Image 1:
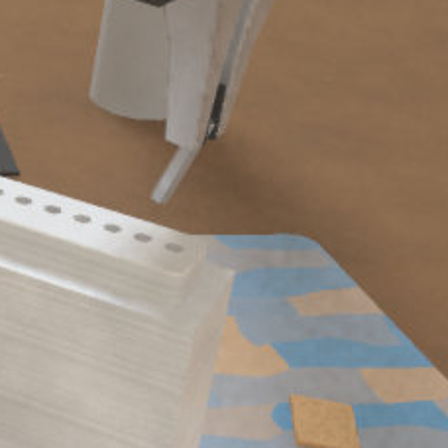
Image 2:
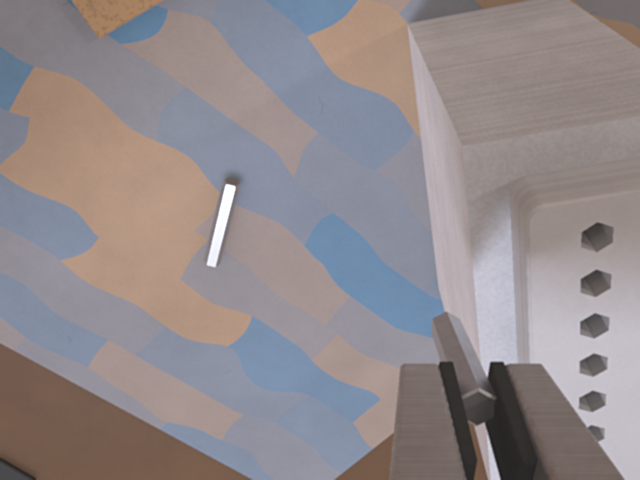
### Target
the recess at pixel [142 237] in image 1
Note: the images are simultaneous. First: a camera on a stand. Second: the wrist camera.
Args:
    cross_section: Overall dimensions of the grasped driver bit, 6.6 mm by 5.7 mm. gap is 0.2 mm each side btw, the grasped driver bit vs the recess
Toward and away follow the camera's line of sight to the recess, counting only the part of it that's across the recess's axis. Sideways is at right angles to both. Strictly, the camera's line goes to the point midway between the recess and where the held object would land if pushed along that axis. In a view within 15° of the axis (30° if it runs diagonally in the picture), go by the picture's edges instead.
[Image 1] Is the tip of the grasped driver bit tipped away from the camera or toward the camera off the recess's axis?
Away

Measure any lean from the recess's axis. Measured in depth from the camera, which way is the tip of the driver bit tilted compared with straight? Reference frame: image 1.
Away from the camera

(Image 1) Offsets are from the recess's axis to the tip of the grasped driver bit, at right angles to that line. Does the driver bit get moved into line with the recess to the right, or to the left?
left

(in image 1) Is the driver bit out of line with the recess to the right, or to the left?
right

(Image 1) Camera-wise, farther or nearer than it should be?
Farther

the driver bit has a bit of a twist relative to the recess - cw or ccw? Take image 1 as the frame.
cw

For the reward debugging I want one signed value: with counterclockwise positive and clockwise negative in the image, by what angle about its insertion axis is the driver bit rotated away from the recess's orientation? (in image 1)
-11°

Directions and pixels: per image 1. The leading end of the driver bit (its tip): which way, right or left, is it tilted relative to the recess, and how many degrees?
Left, 18°

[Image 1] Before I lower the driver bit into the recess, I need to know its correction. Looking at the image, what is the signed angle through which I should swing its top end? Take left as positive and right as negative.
18°
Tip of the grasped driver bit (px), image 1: (158, 199)
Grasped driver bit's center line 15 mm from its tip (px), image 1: (177, 167)
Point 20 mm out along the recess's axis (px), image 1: (152, 185)
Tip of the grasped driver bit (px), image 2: (445, 325)
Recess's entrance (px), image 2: (595, 283)
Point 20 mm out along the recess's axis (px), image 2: (635, 348)
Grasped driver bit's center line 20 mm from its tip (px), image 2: (460, 364)
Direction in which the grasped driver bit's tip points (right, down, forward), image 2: [0.04, -0.23, 0.97]
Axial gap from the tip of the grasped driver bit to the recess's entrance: 1 mm
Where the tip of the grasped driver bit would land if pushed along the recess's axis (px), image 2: (444, 322)
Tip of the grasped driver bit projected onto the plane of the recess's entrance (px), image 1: (157, 201)

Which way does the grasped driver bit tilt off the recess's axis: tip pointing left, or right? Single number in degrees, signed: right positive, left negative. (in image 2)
-6

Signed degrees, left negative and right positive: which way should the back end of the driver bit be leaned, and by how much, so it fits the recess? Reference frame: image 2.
-6°
